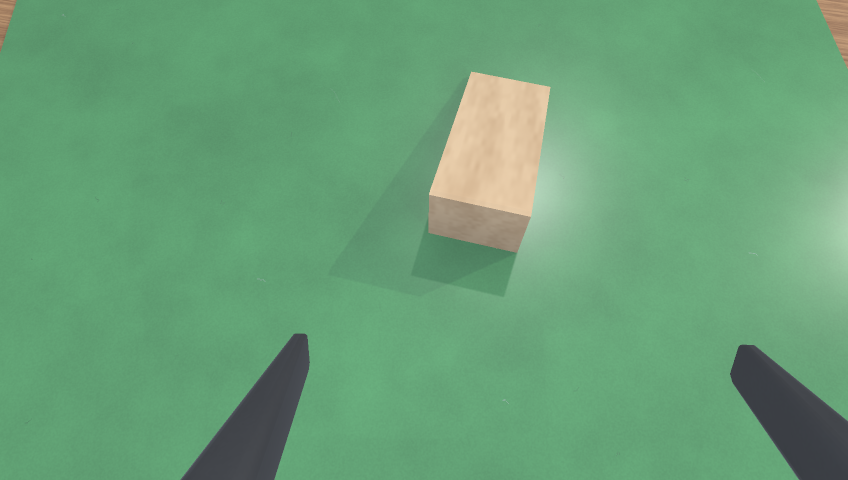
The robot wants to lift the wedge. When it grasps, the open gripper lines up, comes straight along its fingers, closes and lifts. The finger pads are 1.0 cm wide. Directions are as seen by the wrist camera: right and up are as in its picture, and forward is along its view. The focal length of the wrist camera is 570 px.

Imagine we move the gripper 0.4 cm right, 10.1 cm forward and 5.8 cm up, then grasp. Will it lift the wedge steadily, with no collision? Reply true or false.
true
